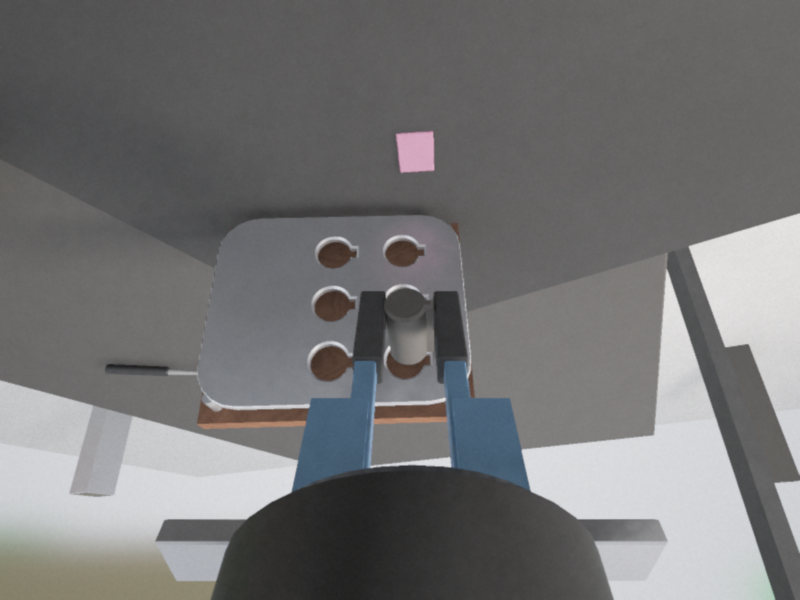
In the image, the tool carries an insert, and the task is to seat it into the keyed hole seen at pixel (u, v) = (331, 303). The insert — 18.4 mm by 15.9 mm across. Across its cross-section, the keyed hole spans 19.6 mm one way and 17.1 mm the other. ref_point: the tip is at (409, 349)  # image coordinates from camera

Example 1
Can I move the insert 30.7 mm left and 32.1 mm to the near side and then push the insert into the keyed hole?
No. That move goes the wrong way. Swing the insert's rear end 9 degrees to the near side, pivoting on its tip. Shift the insert 30.7 mm left and 32.1 mm to the far side. Then slide it straight in.

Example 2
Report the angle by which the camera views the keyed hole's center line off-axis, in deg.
28

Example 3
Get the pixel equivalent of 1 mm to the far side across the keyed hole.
1.9

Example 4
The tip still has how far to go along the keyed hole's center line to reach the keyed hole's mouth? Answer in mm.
8.9 mm

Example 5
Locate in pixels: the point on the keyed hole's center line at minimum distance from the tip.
(329, 294)

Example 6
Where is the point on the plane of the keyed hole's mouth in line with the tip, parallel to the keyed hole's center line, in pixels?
(408, 357)
